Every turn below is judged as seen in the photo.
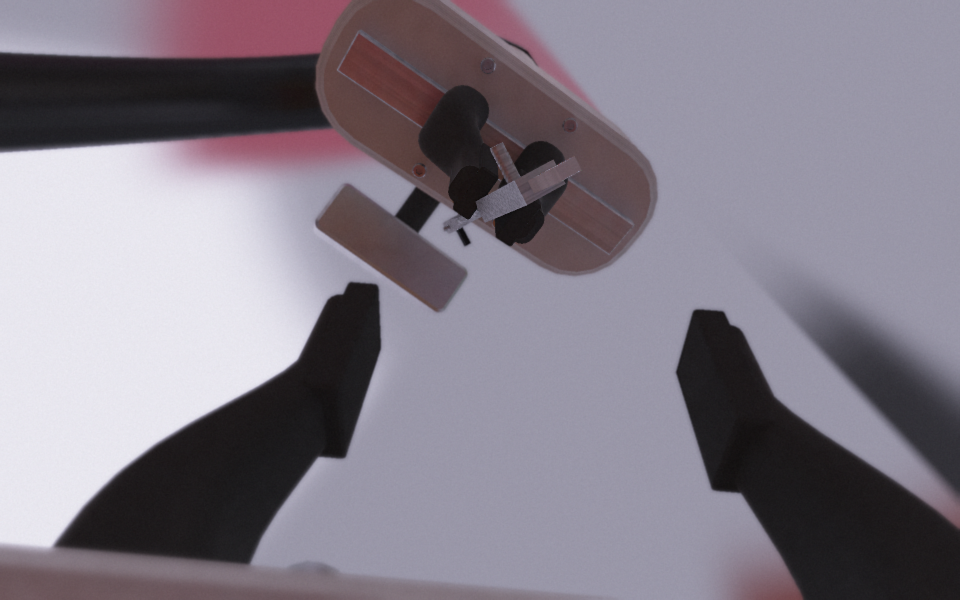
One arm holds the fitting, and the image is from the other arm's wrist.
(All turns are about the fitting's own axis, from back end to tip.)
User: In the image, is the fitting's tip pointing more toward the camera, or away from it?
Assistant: toward

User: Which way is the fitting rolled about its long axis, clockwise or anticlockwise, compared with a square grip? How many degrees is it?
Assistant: clockwise, 30°
